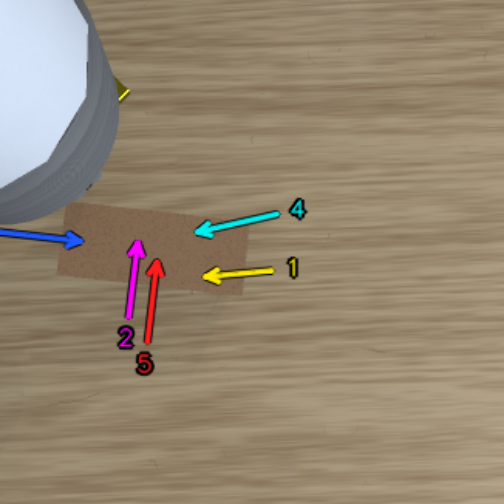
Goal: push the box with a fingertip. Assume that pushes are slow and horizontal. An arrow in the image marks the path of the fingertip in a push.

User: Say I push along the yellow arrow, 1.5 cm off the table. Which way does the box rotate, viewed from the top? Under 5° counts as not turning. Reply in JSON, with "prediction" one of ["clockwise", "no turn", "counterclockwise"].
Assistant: {"prediction": "clockwise"}
